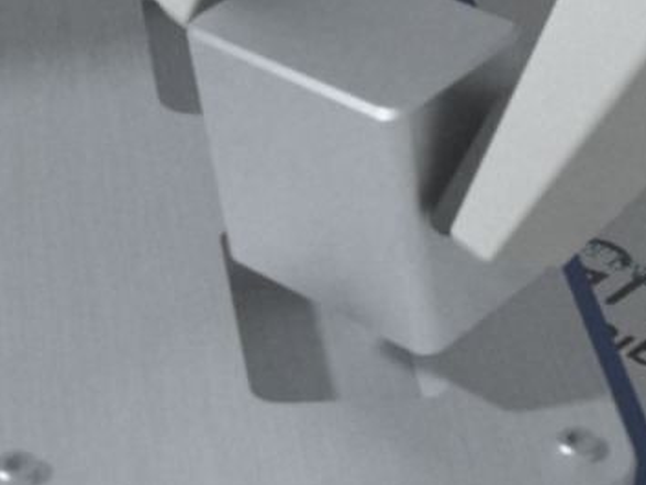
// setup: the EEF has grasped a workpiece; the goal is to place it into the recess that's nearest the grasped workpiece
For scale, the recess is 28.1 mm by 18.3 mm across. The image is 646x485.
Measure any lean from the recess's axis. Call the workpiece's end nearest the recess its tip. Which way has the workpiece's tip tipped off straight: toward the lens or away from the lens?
Away from the lens, by 3°.
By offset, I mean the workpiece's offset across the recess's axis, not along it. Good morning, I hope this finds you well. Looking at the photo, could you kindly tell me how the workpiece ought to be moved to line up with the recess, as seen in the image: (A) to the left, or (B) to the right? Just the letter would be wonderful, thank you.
A
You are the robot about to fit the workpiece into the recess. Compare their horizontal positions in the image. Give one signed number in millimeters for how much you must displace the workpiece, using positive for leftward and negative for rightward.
+5.1 mm
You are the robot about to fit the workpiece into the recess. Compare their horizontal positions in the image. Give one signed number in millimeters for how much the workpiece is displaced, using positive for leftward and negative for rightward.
-5.1 mm
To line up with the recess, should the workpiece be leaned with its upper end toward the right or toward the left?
Its upper end should be leaned toward the right.
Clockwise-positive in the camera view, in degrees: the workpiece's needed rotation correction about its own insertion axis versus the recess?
36°
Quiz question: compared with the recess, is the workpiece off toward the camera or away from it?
Toward it
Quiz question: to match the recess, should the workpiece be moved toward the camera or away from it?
Away from it
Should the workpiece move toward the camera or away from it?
away
